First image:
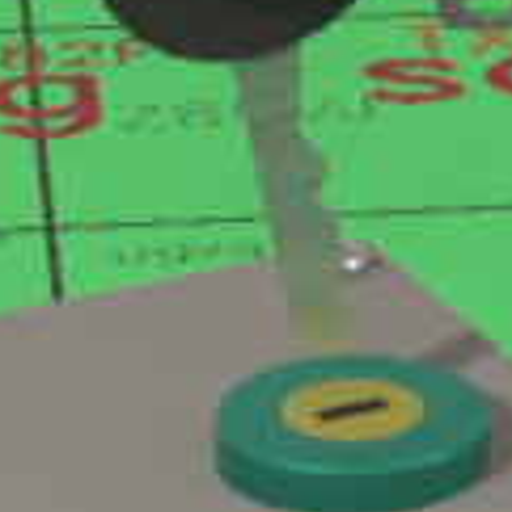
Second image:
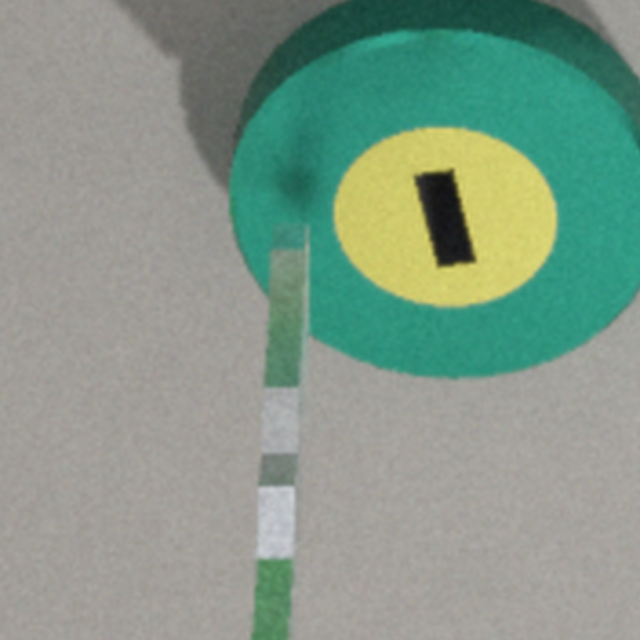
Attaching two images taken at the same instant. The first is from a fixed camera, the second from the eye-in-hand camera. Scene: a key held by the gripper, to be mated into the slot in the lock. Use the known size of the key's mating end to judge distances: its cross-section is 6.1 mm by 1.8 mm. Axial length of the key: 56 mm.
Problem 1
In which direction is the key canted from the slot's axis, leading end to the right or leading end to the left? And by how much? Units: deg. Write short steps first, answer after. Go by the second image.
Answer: Leading end at [292, 233]
20 mm back along its center line: [277, 547]
If it were straight, that would be at [257, 494]
The difference has a component of 23.7 px to the right
At about 19.71 px/mm, that's 23.7 / 19.71 = 1.2 mm
Its rear end leans asin(1.2 / 20) = 3° that way, so its leading end points to the left
Answer: Left, 3°
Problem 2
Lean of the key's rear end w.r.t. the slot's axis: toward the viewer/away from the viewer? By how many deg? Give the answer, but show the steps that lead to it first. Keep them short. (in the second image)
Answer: If it were straight, the key would be seen about 40° from end-on
It's seen about 52° from end-on
Its rear end leans 52 - 40 = 12° away from the viewer, so its leading end points toward the viewer
Answer: Away, 12°
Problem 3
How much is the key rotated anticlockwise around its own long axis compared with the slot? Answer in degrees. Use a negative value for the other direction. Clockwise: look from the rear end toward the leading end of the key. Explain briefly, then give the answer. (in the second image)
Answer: Across its leading end, its midline runs from [275, 233] to [309, 233]
Matched to the slot, that would run from [275, 235] to [308, 231]
So it's rolled about 12° clockwise
Answer: -12
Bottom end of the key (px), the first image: [333, 349]
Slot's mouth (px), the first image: [353, 410]
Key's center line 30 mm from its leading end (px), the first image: [265, 52]
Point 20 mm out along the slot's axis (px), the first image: [353, 198]
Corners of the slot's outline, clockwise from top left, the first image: [312, 412], [381, 397], [393, 407], [324, 422]
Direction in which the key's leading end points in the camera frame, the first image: [0.14, 0.90, 0.41]
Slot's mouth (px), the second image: [445, 218]
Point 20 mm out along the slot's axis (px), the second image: [422, 476]
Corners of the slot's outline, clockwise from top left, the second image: [412, 173], [453, 167], [477, 262], [437, 267]
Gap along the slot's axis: 2.0 mm
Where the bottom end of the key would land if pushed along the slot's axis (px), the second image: [295, 208]
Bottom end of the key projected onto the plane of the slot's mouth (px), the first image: [333, 370]
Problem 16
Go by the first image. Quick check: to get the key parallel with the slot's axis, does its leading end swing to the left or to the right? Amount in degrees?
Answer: Left, 11°
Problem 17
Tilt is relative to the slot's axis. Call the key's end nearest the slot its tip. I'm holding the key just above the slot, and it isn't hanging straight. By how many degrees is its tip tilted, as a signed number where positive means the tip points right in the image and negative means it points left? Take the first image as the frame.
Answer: 11°
